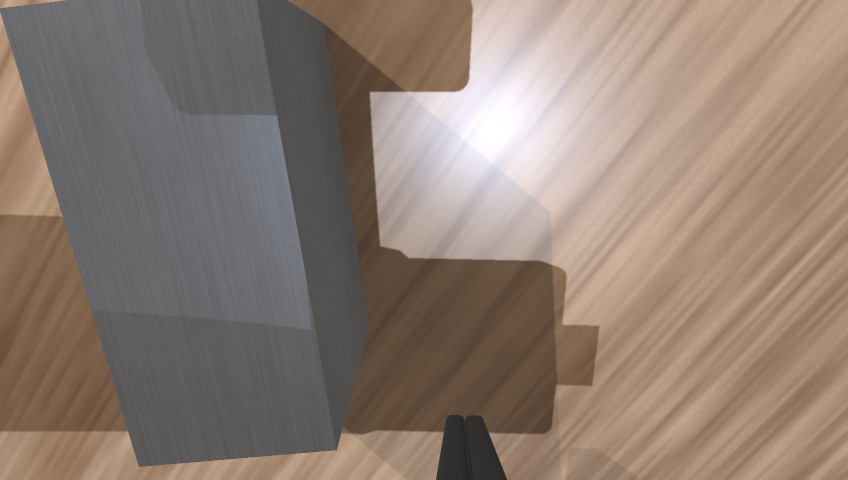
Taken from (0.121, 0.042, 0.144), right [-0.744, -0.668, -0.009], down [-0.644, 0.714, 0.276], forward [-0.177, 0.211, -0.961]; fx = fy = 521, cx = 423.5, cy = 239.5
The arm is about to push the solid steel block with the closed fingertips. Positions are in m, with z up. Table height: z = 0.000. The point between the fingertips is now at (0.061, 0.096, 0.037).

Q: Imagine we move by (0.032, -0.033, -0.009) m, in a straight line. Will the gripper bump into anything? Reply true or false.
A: false

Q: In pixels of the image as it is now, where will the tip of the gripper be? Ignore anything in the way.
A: (457, 245)

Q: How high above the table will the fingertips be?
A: 0.028 m
